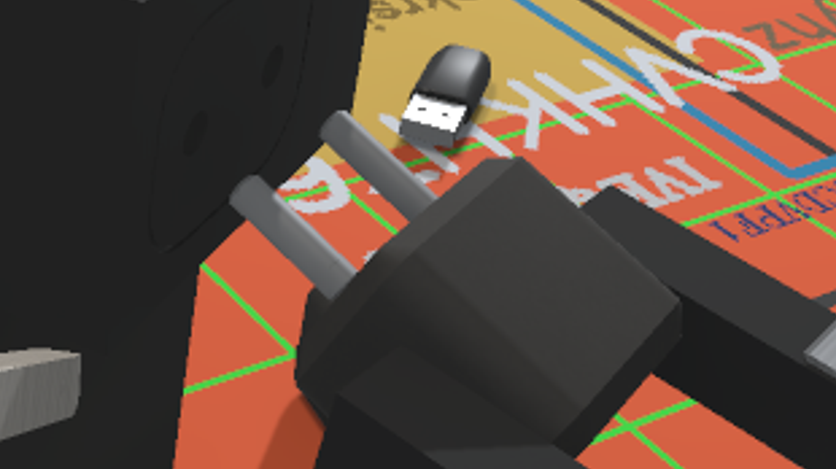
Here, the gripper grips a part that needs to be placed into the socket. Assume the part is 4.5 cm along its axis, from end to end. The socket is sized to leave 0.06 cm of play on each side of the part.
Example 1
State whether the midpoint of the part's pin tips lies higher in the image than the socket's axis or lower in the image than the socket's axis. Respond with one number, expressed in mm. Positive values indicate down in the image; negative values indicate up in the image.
3.7

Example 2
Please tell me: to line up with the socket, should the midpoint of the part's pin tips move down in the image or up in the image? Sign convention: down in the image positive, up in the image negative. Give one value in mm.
-3.7

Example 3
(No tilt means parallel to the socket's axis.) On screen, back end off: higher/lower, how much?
Lower, 23°

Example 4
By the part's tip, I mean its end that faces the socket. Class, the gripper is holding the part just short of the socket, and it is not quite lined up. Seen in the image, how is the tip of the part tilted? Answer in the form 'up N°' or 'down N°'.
up 23°

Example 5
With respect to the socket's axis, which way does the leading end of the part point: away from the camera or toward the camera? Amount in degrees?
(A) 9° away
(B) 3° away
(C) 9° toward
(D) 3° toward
C
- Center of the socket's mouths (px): [235, 99]
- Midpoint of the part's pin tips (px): [286, 152]
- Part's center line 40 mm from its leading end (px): [553, 405]
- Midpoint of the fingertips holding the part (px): [469, 319]
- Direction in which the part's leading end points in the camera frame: [-0.69, -0.67, 0.27]
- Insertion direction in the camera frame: [-0.84, -0.32, 0.44]
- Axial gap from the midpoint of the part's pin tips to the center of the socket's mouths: 7.8 mm
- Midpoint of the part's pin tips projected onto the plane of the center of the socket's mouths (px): [225, 129]
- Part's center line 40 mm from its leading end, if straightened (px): [627, 282]
